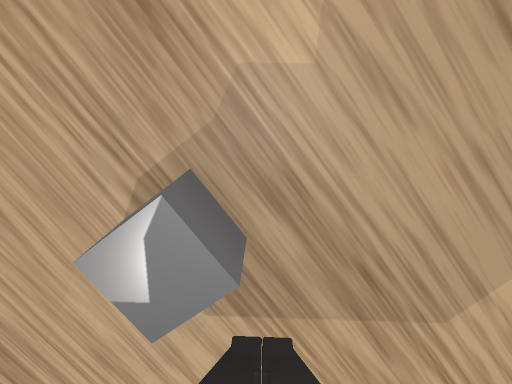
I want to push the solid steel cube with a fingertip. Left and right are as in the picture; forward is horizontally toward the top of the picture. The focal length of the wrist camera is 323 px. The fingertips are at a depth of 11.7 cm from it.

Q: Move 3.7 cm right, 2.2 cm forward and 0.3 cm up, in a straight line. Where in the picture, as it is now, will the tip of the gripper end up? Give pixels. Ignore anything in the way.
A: (373, 298)

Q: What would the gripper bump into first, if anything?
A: Nothing
